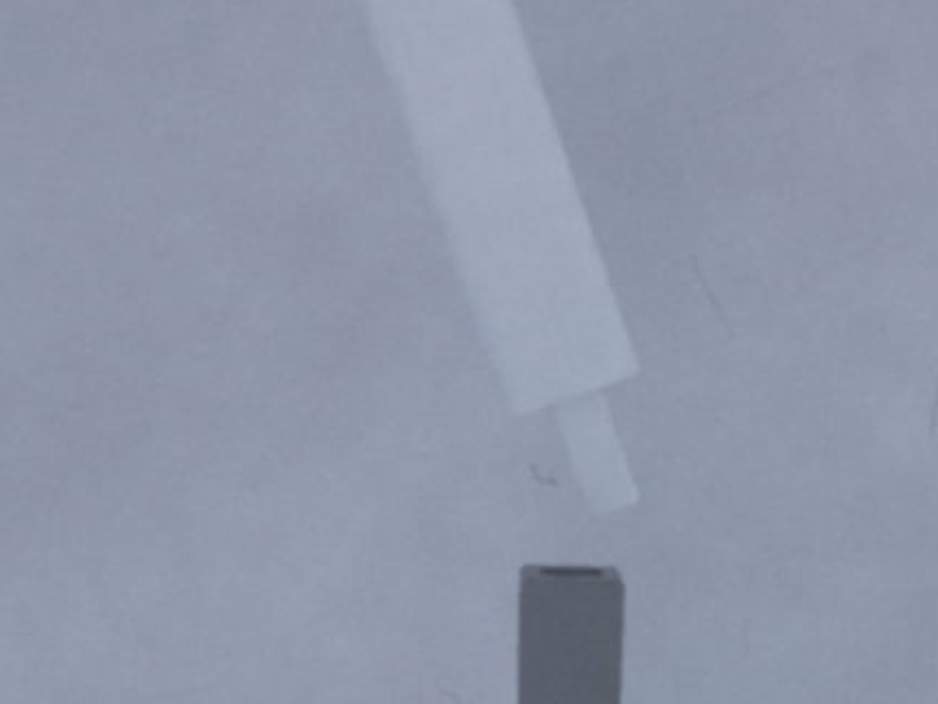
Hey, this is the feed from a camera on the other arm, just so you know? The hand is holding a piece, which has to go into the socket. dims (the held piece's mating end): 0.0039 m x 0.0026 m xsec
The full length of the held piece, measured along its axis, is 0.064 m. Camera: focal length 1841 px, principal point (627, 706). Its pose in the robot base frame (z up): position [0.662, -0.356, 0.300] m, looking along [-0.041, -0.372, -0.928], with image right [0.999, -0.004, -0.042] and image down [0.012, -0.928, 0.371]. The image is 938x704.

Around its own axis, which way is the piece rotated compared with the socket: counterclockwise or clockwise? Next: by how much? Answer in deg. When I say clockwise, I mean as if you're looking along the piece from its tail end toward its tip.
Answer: 1° clockwise
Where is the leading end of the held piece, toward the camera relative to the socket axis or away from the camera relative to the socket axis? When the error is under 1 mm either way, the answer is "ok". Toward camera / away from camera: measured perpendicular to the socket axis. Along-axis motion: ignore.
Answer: Away
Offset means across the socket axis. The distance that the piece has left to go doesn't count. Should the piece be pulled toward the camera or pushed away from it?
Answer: pulled
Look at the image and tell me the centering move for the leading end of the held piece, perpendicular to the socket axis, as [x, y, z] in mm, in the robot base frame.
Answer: [-2.7, 0.5, 2.8]
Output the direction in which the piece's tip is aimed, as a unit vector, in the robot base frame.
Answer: [0.34, -0.93, 0.14]
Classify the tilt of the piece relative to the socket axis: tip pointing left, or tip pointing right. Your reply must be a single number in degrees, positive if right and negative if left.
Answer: 21
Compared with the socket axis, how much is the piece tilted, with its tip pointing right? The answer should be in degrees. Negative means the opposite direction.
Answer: 21
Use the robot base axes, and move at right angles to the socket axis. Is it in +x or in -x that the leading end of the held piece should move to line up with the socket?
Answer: -x
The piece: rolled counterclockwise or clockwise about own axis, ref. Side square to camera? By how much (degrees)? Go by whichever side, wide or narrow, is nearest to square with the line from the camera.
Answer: 0°
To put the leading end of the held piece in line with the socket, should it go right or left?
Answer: Left
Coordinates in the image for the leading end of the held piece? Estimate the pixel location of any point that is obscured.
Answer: (614, 508)
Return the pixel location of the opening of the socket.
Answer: (571, 571)
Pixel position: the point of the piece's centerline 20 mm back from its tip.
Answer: (517, 235)
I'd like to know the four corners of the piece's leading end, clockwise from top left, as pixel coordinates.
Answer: (588, 516), (638, 497), (640, 501), (588, 519)
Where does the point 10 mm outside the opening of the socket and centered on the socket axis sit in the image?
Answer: (575, 429)
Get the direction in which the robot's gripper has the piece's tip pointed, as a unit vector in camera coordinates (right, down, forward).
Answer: [0.33, 0.92, 0.20]
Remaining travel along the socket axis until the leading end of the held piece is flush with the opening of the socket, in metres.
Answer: 0.0042 m
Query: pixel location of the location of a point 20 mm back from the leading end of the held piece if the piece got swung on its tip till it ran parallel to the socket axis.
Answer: (623, 218)
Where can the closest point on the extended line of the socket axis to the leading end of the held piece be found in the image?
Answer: (573, 513)
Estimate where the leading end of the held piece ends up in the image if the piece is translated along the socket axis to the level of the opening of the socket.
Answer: (612, 566)
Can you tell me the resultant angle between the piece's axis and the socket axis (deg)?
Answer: 22
